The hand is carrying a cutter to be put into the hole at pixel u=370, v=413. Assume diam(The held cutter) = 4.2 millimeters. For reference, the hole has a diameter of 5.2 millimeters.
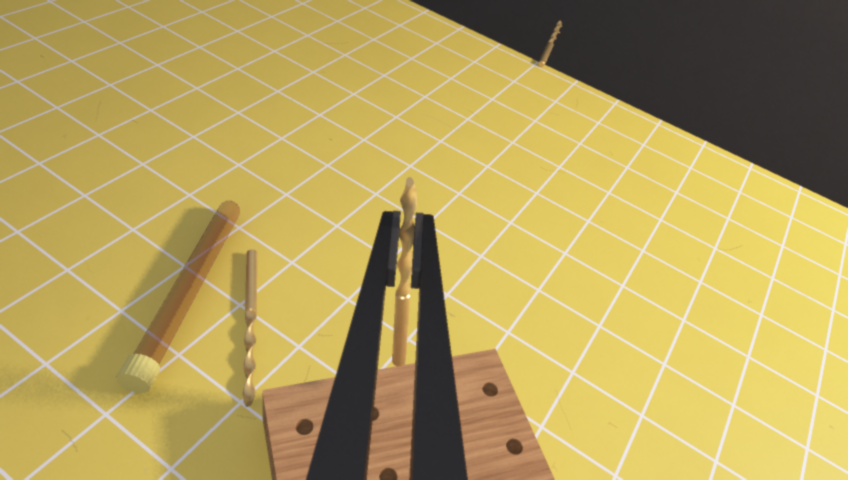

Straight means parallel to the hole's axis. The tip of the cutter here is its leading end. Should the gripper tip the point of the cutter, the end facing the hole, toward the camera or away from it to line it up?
Away from it
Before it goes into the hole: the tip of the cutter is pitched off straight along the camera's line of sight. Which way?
Toward the lens
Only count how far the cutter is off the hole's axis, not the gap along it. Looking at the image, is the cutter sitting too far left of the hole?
No
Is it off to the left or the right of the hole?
right
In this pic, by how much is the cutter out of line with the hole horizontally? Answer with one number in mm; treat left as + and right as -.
-4.5 mm
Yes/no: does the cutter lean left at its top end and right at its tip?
yes
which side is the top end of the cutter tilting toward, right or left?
left
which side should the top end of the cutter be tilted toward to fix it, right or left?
right
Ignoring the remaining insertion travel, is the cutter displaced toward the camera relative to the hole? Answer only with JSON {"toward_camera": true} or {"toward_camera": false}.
{"toward_camera": false}
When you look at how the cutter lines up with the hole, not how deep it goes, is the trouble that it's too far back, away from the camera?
Yes
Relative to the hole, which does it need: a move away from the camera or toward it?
toward
